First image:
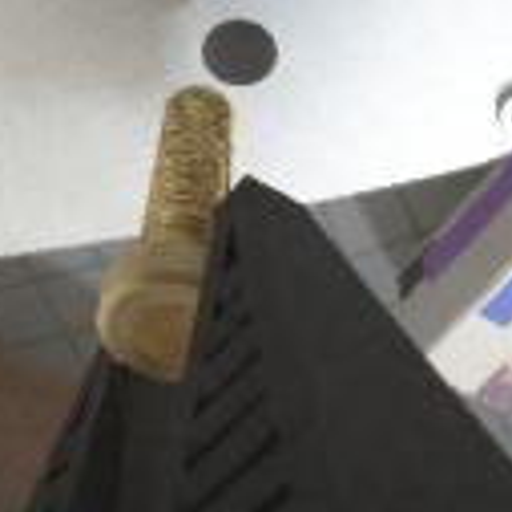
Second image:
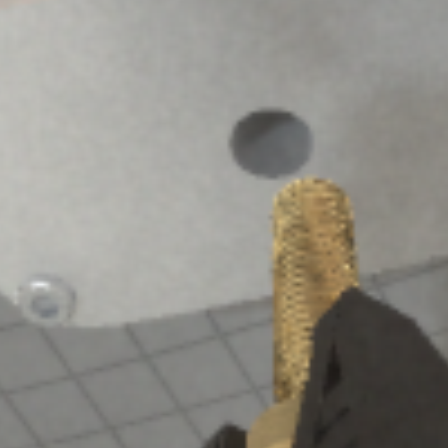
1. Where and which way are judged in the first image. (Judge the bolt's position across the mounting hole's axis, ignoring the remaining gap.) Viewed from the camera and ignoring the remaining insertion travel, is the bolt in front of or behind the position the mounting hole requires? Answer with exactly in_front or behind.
behind

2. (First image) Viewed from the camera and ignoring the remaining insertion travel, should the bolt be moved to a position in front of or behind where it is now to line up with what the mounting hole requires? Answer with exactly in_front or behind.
in_front

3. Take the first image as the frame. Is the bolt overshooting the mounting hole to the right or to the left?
left

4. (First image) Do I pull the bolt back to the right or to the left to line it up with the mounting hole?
right
